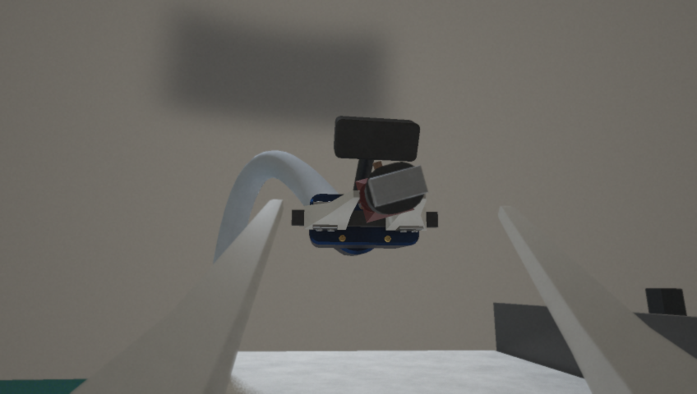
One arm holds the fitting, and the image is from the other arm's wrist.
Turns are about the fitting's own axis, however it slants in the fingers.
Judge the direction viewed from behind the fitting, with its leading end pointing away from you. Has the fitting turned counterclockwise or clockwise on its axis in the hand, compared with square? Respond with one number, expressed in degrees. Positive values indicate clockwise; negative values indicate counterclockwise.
+16

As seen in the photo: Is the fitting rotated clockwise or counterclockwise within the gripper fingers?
counterclockwise
